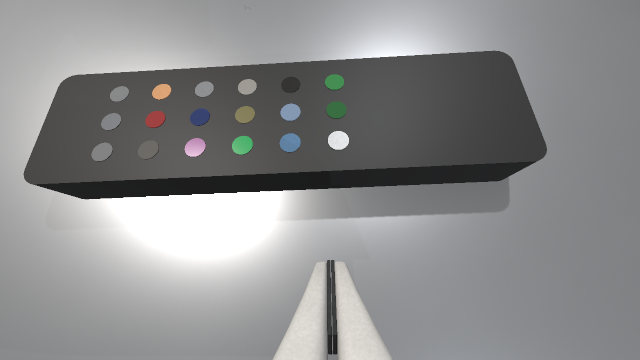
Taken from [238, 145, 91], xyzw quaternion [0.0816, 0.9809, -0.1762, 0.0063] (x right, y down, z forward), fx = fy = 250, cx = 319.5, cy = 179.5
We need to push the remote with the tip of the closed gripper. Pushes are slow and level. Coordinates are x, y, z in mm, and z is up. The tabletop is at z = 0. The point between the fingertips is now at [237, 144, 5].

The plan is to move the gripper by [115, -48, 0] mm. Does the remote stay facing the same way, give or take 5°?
Yes

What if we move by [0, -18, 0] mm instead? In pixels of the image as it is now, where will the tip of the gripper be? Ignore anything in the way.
[322, 215]
